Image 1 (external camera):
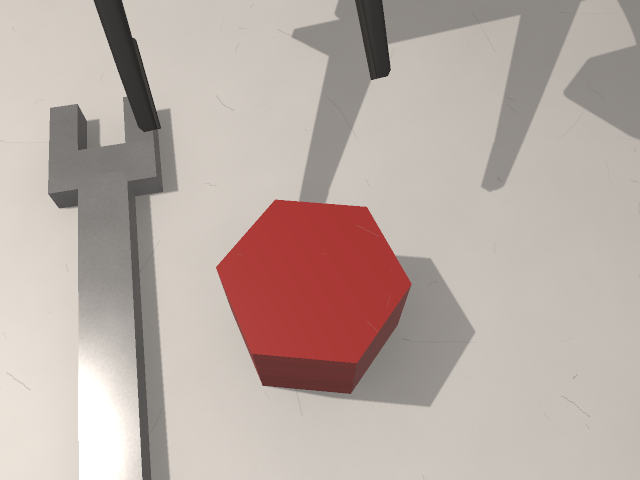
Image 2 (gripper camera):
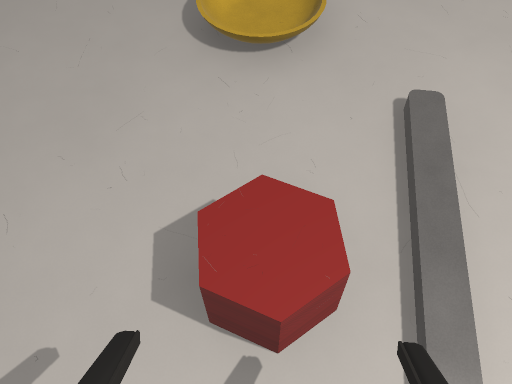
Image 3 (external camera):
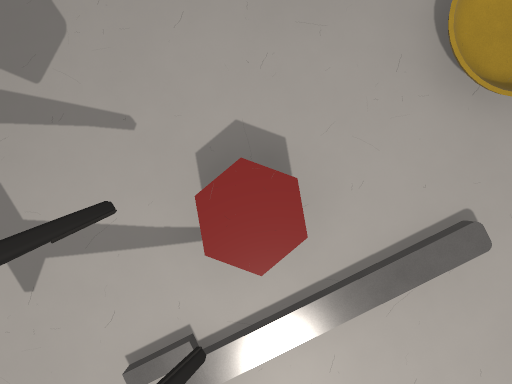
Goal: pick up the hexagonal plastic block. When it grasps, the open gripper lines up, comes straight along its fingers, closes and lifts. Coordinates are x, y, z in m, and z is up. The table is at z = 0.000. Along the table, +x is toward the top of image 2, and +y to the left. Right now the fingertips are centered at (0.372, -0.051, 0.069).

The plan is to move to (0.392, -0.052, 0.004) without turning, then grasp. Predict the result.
A finger catches its edge, and pushes it aside.

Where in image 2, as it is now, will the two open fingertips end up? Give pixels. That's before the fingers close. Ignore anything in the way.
(185, 337) and (353, 344)

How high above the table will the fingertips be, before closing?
0.004 m
